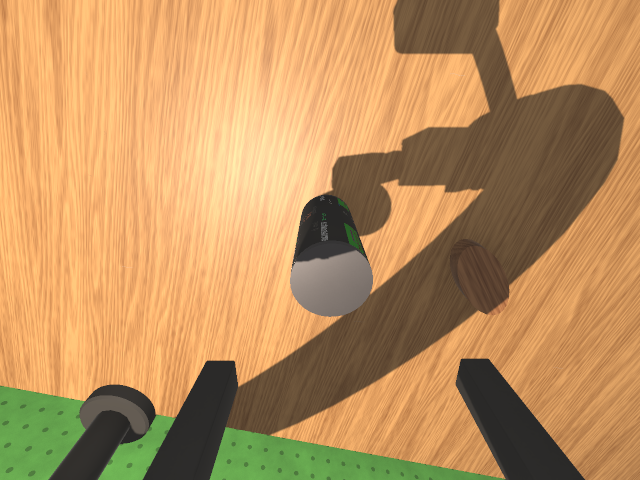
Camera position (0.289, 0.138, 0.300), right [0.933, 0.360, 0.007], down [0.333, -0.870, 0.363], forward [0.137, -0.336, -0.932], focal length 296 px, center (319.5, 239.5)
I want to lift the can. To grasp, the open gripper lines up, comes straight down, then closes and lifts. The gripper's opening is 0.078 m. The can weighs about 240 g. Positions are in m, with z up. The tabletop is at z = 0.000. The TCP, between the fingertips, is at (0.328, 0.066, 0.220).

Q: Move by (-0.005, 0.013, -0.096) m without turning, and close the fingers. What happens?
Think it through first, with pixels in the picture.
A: Open fingertips: (272, 239) and (395, 238)
Their height above the table: 0.124 m
Way in: clear.
The fingers overlap it by 0.010 m from their tips.
They meet a corner or a slope.
That's too steep for friction to hold.
Answer: It slips out as the fingers close.

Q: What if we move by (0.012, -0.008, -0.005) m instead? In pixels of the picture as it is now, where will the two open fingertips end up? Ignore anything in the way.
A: (265, 387) and (469, 385)

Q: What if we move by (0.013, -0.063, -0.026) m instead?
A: (241, 429) and (393, 428)

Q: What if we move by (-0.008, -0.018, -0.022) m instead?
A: (220, 359) and (399, 357)

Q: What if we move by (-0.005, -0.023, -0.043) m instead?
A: (237, 337) and (390, 336)

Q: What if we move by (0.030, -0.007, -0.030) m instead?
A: (311, 352) and (477, 351)

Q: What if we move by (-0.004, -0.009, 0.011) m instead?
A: (210, 415) and (448, 413)
